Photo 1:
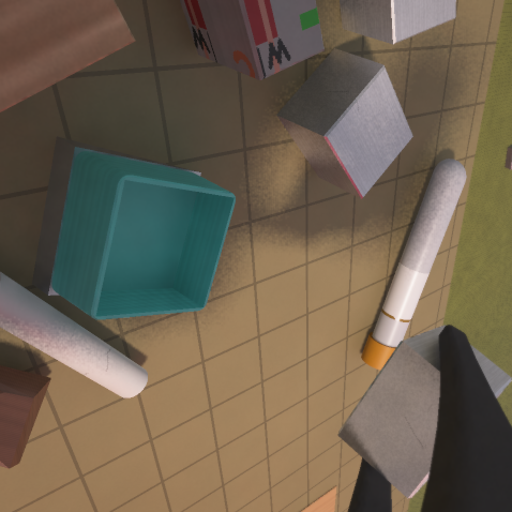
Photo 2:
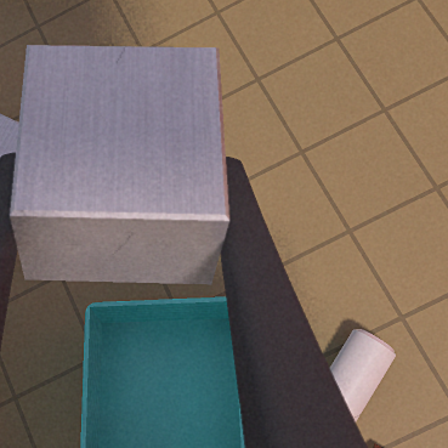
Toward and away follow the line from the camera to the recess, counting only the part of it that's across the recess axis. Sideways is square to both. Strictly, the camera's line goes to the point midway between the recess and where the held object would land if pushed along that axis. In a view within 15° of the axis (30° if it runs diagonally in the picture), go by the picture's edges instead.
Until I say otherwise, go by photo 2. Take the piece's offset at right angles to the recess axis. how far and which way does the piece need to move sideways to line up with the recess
10 mm left
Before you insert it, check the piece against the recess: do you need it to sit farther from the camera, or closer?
Closer
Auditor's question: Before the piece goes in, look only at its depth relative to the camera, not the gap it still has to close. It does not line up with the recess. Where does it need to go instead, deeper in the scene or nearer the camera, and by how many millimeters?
Nearer the camera, 11 mm
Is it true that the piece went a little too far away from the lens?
Yes
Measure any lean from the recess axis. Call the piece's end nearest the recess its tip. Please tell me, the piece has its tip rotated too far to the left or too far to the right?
Too far to the left.
